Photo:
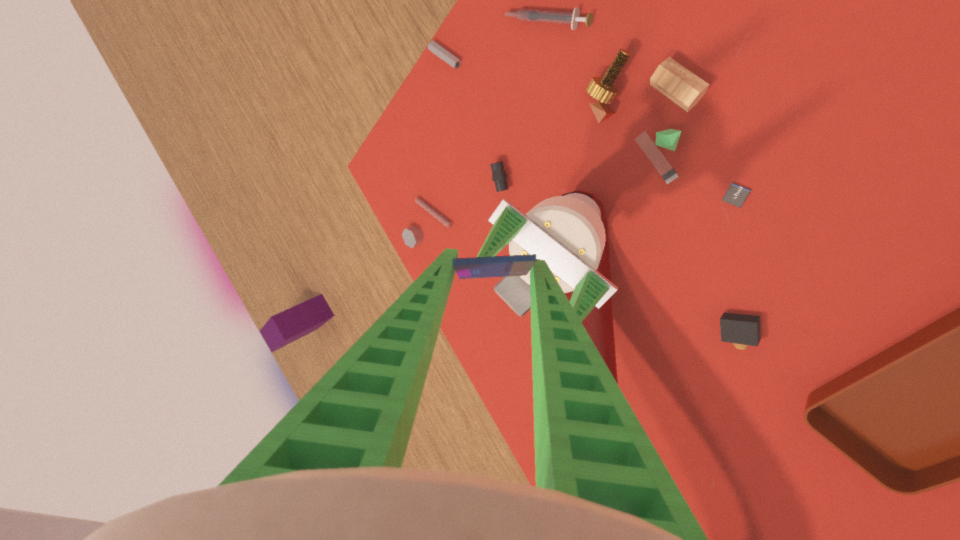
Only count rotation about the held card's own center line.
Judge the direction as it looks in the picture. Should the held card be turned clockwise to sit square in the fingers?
Yes
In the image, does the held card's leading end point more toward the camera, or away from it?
Away
